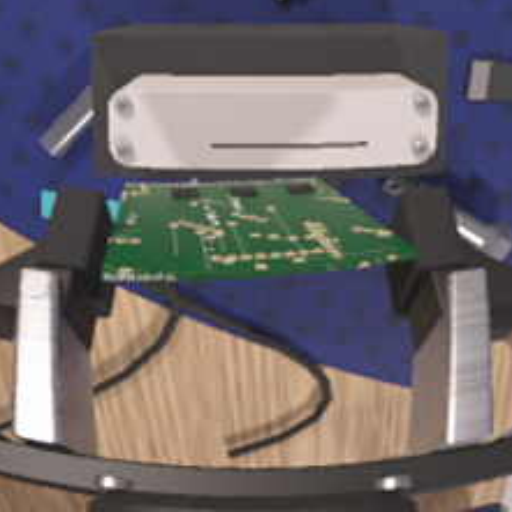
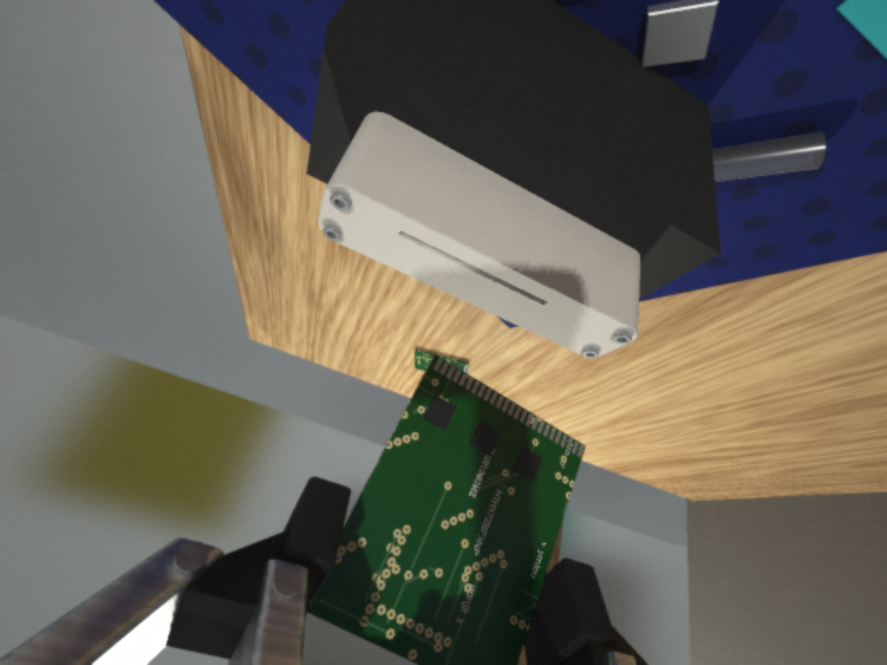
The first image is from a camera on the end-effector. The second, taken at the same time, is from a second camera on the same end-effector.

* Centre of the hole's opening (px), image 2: (475, 269)
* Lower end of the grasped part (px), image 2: (511, 401)
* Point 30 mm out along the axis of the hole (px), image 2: (452, 354)
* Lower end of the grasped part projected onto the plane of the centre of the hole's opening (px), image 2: (531, 295)
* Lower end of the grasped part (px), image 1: (222, 184)
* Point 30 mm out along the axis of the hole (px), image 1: (297, 175)
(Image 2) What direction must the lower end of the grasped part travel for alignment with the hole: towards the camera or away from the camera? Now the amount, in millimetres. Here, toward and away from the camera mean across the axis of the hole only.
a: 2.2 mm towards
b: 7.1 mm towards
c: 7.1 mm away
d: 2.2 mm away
b
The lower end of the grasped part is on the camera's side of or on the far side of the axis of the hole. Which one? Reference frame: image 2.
Far side
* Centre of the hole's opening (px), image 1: (290, 146)
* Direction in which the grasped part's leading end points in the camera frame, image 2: [0.43, -0.81, 0.41]
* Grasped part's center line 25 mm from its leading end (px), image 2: (476, 487)
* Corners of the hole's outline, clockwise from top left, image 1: (212, 143), (367, 141), (367, 147), (212, 149)
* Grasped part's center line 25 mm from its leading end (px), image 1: (235, 210)
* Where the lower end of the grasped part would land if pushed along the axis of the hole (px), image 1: (228, 148)
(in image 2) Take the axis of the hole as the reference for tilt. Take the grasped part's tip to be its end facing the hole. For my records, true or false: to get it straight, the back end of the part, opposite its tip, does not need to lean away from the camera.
True
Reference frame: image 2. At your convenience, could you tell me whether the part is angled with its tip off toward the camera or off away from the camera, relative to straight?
Toward
